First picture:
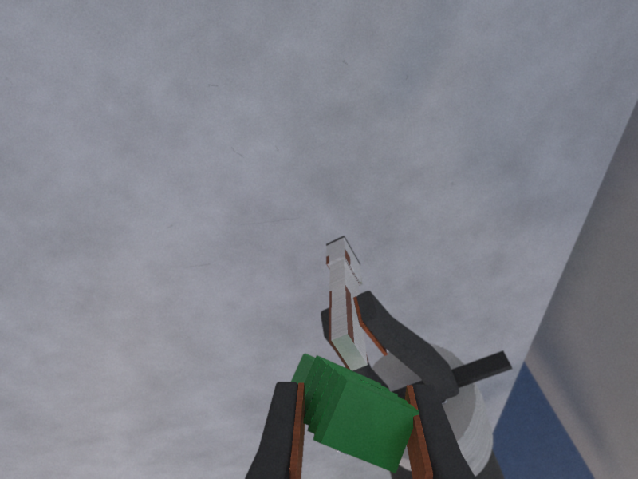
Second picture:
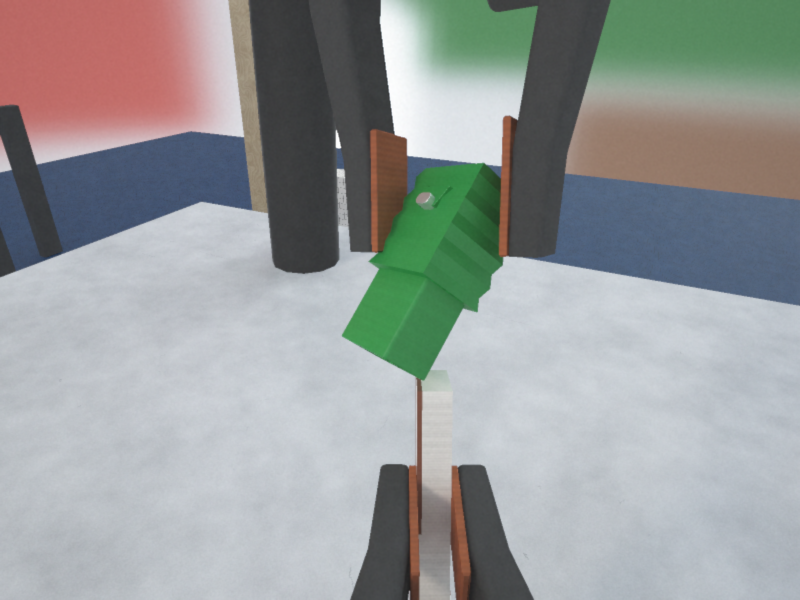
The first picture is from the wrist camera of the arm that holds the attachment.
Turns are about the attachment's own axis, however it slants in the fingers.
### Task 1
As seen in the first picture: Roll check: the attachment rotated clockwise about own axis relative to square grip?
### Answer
yes
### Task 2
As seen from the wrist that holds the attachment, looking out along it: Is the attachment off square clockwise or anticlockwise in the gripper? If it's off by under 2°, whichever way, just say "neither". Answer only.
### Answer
clockwise
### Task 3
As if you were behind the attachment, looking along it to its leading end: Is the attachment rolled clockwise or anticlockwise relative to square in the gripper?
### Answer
clockwise
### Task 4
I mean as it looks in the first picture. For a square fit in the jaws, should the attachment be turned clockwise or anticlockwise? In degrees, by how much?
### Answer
anticlockwise, 25°
